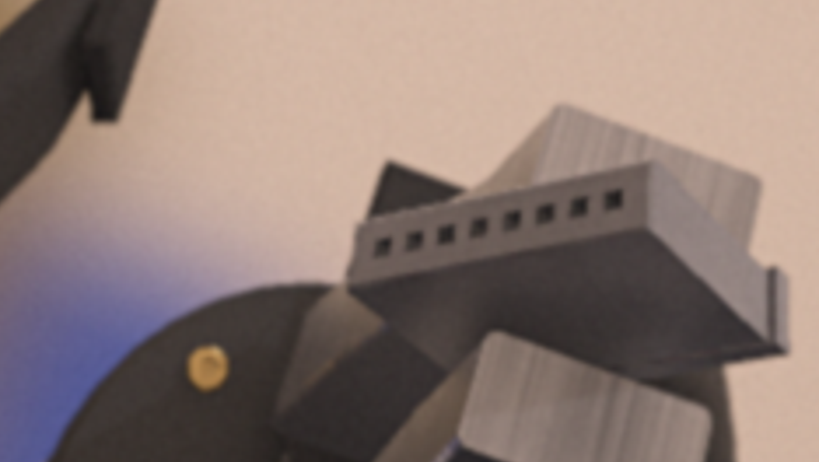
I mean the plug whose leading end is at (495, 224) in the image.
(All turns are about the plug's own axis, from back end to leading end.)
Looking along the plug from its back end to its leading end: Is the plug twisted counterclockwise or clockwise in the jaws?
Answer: clockwise
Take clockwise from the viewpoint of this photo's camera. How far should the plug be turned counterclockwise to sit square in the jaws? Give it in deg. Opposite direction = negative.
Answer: -13
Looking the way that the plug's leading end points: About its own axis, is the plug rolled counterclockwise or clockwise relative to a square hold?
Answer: clockwise
